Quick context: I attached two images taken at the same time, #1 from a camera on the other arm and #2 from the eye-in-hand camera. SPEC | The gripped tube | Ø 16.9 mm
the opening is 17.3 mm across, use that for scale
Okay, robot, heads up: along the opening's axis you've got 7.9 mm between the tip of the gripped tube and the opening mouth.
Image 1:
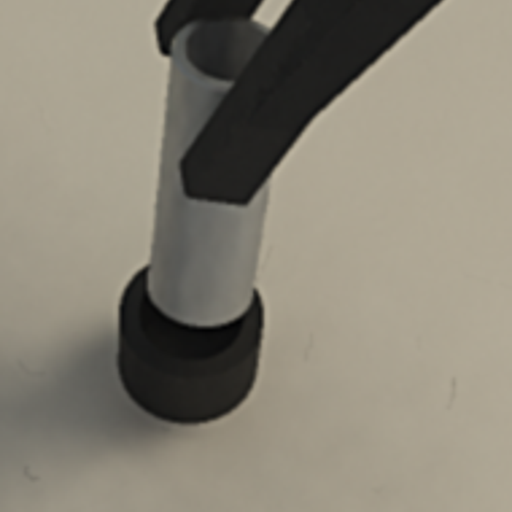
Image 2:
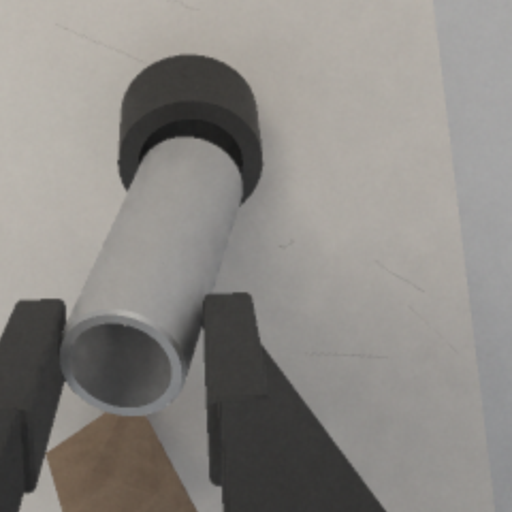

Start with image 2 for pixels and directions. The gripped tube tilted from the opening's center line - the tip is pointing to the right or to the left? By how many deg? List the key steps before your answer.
Tip at (190, 184)
30 mm back along its center line: (149, 289)
If it were straight, that would be at (193, 304)
The difference has a component of 43.1 px to the left
At about 7.2 px/mm, that's 43.1 / 7.2 = 6.0 mm
Its tail end leans asin(6.0 / 30) = 12° that way, so its tip points to the right
Final answer: right, 12°

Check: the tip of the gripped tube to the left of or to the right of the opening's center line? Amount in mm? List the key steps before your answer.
Tip at (190, 184), opening at (190, 164)
Gap along the axis ≈ 7.9 mm
Pushed straight in, it lands at (189, 158)
Its miss has a component of 1.1 px to the left
Scale that way ≈ 6.08 px/mm
Offset = 1.1 / 6.08 = 0.2 mm
Final answer: left, 0.2 mm

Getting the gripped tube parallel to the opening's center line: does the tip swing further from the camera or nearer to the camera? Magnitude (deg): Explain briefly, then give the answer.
Tip at (190, 184)
30 mm back along its center line: (149, 289)
If it were straight, that would be at (193, 304)
The difference has a component of 13.2 px nearer to the camera
At about 5.6 px/mm, that's 13.2 / 5.6 = 2.4 mm
Its tail end leans asin(2.4 / 30) = 5° that way, so its tip points further from the camera
Final answer: nearer, 5°

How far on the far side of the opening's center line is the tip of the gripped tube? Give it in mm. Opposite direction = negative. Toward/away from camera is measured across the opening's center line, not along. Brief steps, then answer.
Image 2: tip at (190, 184), opening at (190, 164)
Image 1: tip at (200, 287), opening at (191, 314)
Let g be the gap along the axis, d the offset away from image 2's camera, and s the offset to the right in image 2
s ≈ -0.2 mm
In image 2 it looks 3.3 mm out along the axis: 0.54 g + 0.84 d = 3.3
In image 1 it looks 4.5 mm out along the axis: 0.52 g - 0.18 d - 0.84 s = 4.5
Solving: g = 7.9 mm, d = -1.2 mm
Final answer: -1.2
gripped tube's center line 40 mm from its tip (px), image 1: (225, 92)
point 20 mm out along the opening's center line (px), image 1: (196, 246)
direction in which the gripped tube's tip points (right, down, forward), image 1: [-0.09, 0.62, 0.78]
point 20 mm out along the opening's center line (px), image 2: (192, 235)
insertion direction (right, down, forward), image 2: [-0.05, -0.59, 0.81]
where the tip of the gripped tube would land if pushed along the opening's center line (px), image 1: (198, 312)
